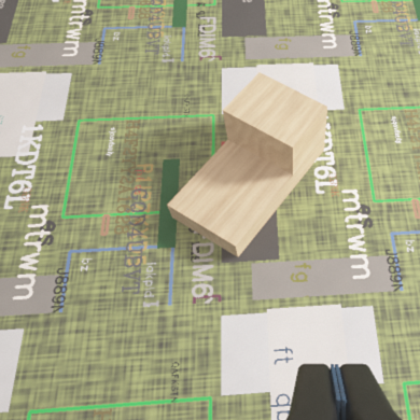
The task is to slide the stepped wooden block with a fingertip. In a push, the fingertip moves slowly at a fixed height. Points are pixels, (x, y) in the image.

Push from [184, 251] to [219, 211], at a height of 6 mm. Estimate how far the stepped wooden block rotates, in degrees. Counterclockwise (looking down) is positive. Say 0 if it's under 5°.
0
